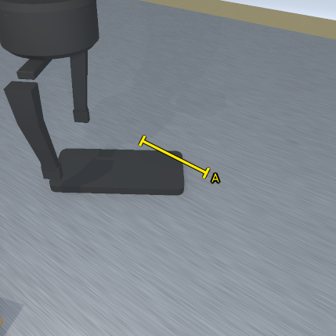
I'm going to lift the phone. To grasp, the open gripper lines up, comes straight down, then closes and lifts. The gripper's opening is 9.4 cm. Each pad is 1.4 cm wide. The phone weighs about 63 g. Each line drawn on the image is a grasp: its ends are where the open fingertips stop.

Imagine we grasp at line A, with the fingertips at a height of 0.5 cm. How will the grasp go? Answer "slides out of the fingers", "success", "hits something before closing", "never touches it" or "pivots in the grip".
slides out of the fingers
